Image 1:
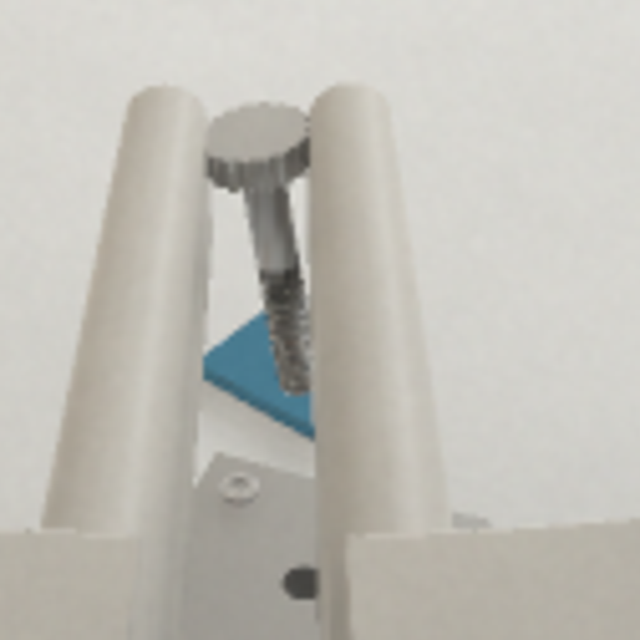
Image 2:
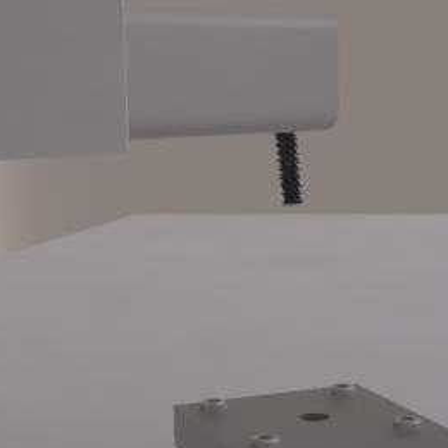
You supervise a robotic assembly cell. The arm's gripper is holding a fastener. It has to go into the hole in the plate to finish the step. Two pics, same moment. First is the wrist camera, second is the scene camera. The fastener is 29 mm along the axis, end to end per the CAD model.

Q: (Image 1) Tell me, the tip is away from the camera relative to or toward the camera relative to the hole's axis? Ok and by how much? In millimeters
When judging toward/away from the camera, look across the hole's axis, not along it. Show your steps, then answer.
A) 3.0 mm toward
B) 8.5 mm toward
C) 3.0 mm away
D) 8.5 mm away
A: Image 1: tip at x=299, y=382, hole at x=304, y=583
Image 2: tip at x=293, y=205, hole at x=314, y=417
Let g be the gap along the axis, d the offset away from image 1's camera, and s the offset to the right in image 1
s ≈ -0.8 mm
In image 1 it looks 19.5 mm out along the axis: 0.61 g + 0.79 d = 19.5
In image 2 it looks 34.4 mm out along the axis: 0.97 g + 0.18 d - 0.19 s = 34.4
Solving: g = 35.9 mm, d = -3.0 mm
=> A
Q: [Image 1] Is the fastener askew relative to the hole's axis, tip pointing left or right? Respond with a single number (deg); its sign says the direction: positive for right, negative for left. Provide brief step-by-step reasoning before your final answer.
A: Tip at x=299, y=382
20 mm back along its center line: x=269, y=215
If it were straight, that would be at x=300, y=215
The difference has a component of 30.6 px left
At about 11.54 px/mm, that's 30.6 / 11.54 = 2.7 mm
Its rear end leans asin(2.7 / 20) = 8° that way, so its tip points right
=> +8
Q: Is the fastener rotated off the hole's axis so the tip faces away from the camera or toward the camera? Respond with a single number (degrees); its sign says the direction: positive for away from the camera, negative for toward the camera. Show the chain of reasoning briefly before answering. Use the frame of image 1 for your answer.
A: If it were straight, the fastener would be seen about 47° from end-on
It's seen about 48° from end-on
Its rear end leans 48 - 47 = 1° away from the camera, so its tip points toward the camera
=> -1
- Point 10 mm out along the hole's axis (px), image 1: x=305, y=530
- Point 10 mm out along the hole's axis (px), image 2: x=313, y=358
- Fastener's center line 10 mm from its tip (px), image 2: x=286, y=144
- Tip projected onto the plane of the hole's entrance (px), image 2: x=298, y=419
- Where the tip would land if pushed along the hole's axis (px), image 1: x=297, y=603
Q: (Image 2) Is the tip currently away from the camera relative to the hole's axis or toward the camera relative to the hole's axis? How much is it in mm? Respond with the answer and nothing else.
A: Toward, 1.5 mm
